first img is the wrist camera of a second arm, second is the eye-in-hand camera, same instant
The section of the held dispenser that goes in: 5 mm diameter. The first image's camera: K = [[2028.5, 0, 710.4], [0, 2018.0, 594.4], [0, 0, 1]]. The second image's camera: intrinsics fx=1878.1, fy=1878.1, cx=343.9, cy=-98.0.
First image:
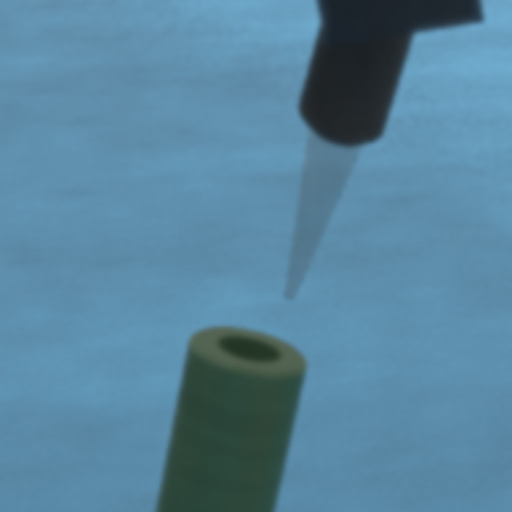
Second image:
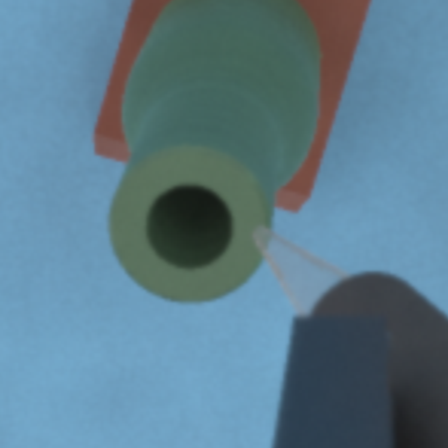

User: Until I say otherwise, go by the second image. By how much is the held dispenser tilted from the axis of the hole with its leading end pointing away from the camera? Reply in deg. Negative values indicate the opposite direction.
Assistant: 5
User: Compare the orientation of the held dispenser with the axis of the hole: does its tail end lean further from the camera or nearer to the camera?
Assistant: Nearer
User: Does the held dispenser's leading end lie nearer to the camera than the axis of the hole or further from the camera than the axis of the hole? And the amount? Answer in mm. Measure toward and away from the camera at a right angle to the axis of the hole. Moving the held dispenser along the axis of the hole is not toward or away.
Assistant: Nearer, 3.0 mm
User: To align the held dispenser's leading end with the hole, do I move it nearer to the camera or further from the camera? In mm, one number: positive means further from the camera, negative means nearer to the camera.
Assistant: 3.0
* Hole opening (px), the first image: (249, 348)
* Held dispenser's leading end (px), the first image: (289, 296)
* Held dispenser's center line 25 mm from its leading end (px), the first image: (354, 72)
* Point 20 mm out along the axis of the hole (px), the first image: (291, 149)
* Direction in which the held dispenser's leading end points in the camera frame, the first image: [-0.36, 0.66, 0.66]
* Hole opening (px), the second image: (189, 226)
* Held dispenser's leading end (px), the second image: (260, 233)
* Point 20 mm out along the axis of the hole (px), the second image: (161, 332)
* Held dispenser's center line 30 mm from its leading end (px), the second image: (432, 402)
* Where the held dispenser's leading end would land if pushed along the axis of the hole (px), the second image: (265, 198)
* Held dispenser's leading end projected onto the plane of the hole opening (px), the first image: (272, 373)
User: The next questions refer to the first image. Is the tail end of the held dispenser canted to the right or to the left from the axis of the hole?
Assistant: Right
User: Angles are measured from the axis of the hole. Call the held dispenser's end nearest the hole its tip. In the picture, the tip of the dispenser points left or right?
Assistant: left
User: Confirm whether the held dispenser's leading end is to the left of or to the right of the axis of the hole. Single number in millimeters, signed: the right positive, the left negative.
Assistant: 2.6
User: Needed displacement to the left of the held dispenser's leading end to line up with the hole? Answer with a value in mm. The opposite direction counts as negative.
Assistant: 2.6
